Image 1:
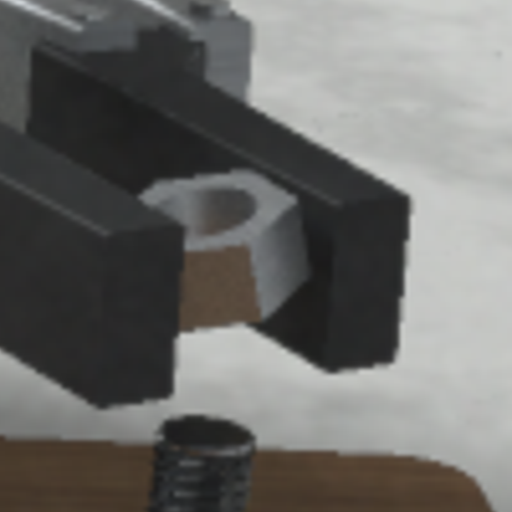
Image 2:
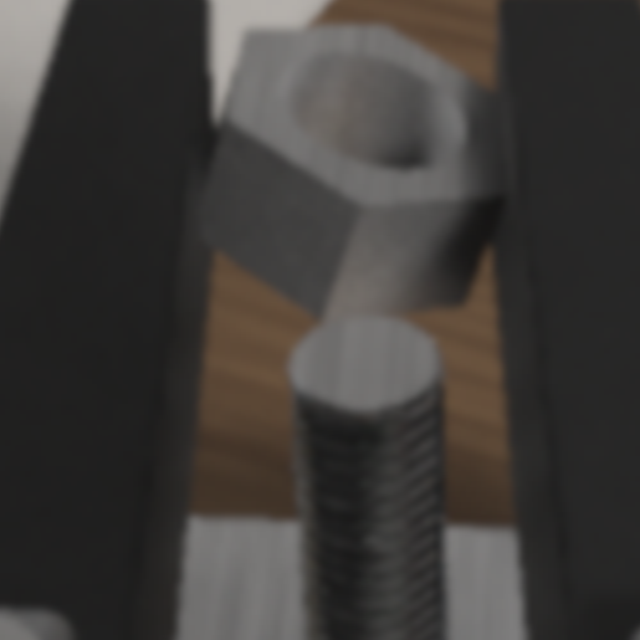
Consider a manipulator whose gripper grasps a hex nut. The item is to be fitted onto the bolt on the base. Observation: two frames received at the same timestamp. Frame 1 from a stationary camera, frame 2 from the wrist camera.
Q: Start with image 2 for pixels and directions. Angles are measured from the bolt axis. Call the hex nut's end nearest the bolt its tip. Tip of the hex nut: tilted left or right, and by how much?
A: Left by 17°
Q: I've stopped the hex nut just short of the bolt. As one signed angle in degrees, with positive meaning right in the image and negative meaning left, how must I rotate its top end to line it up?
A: -17°
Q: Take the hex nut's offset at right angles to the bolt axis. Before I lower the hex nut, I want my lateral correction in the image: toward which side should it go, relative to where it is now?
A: The right.
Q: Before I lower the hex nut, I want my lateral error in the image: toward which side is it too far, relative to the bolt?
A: The left.
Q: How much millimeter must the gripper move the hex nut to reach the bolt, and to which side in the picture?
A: 1.6 mm to the right
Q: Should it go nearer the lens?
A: No
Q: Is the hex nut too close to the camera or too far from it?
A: Too close
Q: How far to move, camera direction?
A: 3.4 mm away from the camera.
